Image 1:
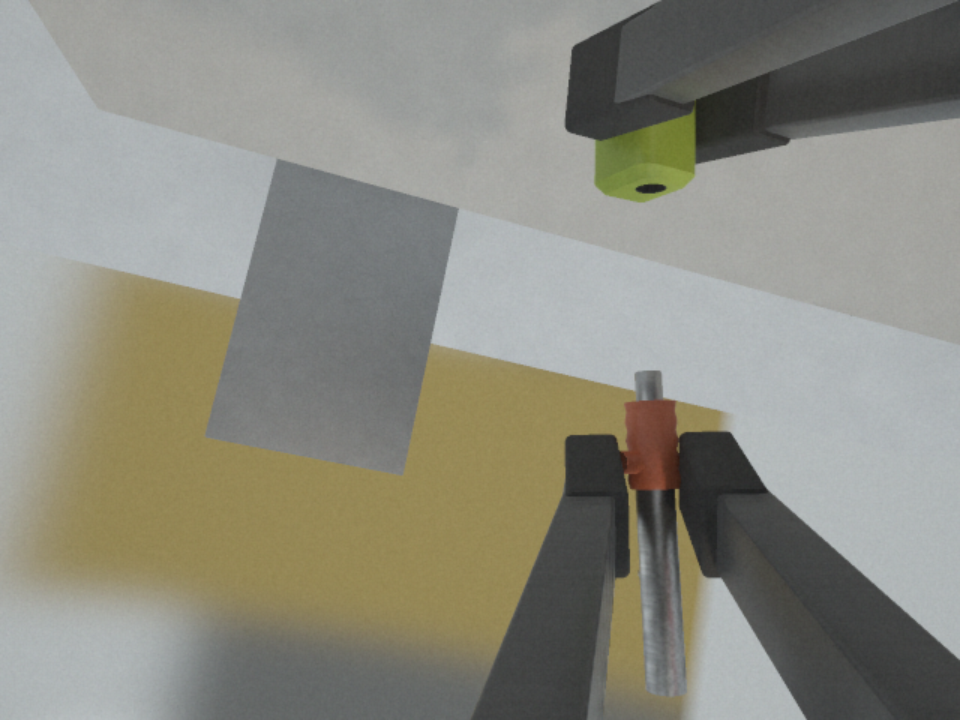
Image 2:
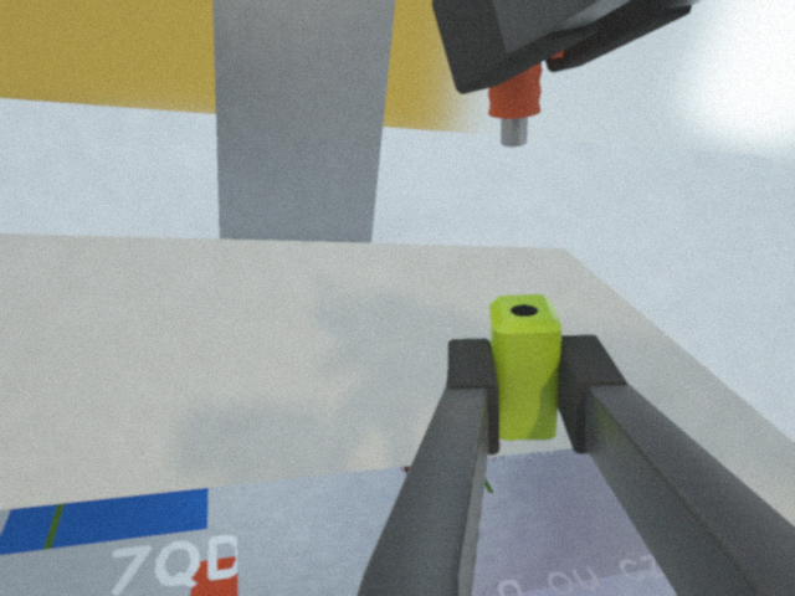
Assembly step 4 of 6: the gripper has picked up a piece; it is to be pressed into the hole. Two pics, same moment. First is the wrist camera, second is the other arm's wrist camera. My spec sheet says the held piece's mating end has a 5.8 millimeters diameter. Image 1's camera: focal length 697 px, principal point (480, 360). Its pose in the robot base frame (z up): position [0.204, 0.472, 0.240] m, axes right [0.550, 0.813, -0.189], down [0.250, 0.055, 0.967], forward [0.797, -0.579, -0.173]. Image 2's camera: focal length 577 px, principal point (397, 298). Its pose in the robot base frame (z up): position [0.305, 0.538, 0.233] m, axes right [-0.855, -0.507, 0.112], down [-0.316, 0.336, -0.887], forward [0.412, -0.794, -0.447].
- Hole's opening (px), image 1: (651, 188)
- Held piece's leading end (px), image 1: (648, 372)
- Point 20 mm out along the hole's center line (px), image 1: (650, 279)
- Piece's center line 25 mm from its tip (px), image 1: (654, 488)
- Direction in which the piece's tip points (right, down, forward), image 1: [-0.02, -0.99, 0.15]
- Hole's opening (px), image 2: (524, 310)
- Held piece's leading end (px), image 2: (513, 143)
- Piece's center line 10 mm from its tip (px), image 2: (514, 96)
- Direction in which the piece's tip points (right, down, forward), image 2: [0.09, 0.86, 0.51]
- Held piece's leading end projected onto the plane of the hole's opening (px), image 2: (512, 305)
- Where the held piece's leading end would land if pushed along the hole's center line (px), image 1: (649, 194)
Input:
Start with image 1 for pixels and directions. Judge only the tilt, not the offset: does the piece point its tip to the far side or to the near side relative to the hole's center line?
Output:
Far side
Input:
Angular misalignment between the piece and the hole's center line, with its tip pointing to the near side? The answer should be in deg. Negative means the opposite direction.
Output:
-3.6
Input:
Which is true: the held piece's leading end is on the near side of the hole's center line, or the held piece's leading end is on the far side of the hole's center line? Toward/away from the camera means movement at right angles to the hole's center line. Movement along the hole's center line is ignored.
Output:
Far side
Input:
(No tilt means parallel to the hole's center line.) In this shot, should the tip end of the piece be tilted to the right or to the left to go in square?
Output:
It should be tilted to the right.
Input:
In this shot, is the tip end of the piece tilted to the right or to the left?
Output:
It's tilted to the left.
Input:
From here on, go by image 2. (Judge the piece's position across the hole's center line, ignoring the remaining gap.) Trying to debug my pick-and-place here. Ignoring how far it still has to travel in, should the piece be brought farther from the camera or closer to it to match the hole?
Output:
Closer
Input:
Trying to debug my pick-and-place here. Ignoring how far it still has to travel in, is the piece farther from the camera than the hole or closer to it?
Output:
Farther
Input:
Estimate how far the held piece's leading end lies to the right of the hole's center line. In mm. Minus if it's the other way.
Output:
-2.7
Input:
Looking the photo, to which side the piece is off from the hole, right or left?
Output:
Left
